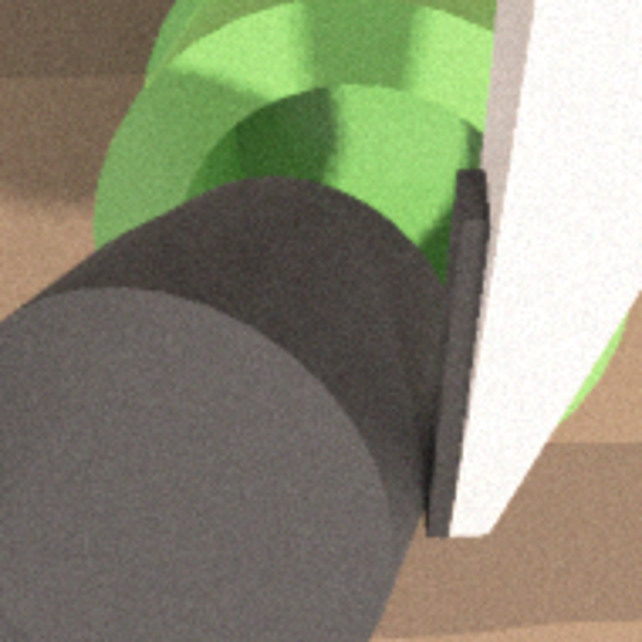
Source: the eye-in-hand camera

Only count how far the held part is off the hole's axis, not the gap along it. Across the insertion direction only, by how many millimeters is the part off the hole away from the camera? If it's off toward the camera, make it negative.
+1 mm
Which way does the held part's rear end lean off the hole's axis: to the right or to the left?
left
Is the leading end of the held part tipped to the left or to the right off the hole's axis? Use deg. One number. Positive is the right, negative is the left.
10
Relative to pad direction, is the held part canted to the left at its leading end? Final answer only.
no
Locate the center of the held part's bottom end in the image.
[293, 334]
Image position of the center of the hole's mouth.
[360, 258]
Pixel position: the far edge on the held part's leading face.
[255, 467]
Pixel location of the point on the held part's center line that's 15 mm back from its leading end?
[218, 431]
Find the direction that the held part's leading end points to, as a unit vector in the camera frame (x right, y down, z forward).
[0.32, -0.59, 0.74]
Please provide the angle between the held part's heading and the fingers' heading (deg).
65
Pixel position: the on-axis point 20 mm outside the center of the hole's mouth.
[326, 380]
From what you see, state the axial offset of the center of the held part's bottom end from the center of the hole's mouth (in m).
0.013
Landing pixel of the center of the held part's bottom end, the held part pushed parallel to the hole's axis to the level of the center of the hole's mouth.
[318, 257]
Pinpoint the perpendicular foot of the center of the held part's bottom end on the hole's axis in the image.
[338, 335]
